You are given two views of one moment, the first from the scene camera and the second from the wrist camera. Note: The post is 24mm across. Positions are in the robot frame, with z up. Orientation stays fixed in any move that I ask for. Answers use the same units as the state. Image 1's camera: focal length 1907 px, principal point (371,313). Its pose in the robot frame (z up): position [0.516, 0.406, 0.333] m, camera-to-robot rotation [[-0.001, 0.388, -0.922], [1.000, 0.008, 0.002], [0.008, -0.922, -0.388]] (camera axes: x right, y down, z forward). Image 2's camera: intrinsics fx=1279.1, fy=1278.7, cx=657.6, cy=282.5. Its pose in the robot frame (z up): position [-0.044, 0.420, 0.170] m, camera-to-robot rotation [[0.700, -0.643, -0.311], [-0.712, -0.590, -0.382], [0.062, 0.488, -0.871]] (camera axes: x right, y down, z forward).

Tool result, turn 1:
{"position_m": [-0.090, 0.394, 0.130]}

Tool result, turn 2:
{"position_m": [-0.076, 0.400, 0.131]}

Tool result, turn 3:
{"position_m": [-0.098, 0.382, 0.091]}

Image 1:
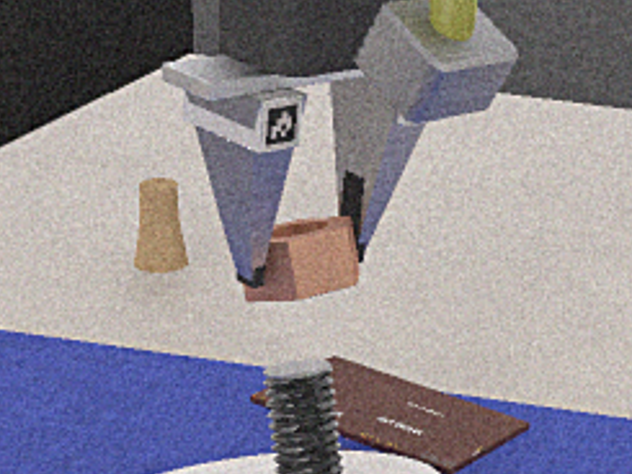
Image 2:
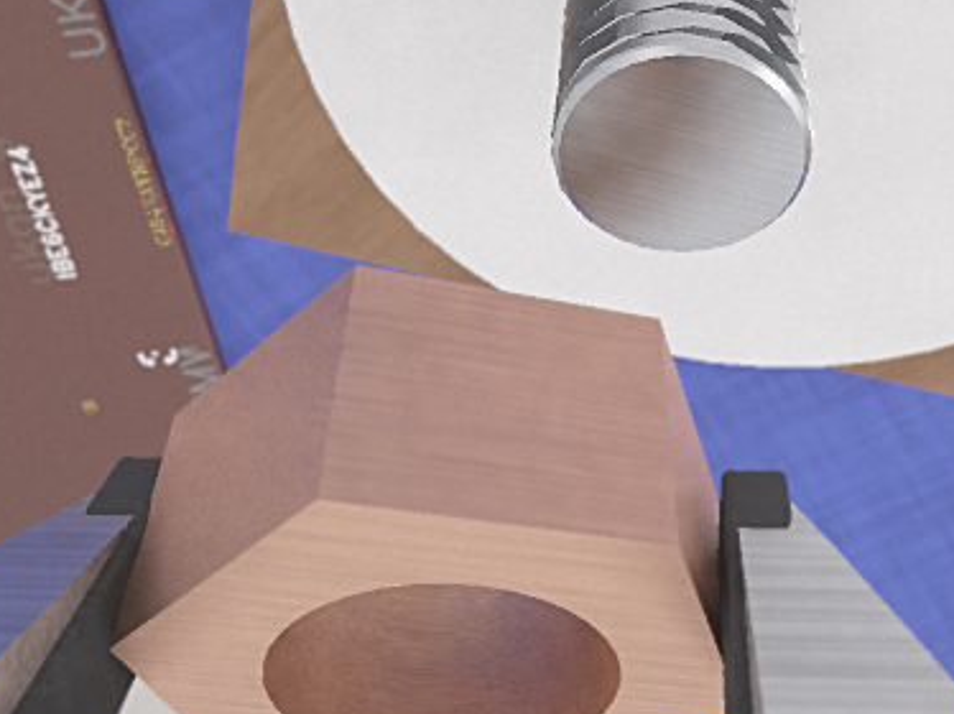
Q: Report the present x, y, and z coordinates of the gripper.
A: [-0.098, 0.382, 0.091]

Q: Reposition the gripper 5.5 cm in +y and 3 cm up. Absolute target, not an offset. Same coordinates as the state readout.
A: [-0.098, 0.437, 0.121]

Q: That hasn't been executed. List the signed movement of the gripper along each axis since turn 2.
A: [-0.022, -0.018, -0.040]
